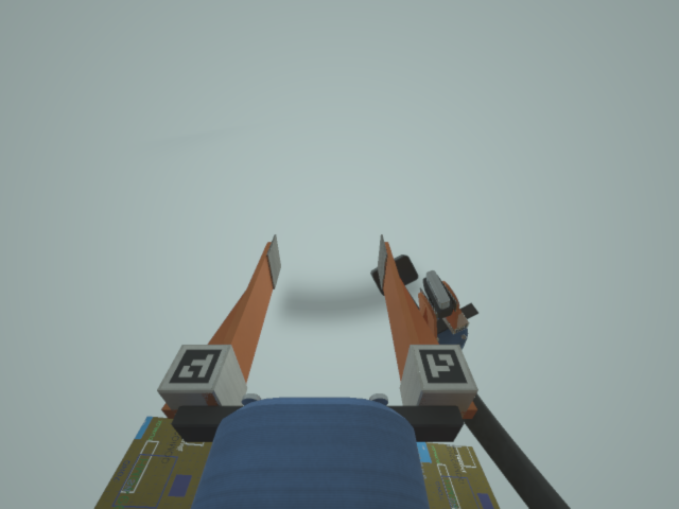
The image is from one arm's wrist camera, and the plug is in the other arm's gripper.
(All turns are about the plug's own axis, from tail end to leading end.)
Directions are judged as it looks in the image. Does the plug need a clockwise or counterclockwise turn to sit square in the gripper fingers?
Counterclockwise
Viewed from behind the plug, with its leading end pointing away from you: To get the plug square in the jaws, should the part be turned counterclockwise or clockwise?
Clockwise
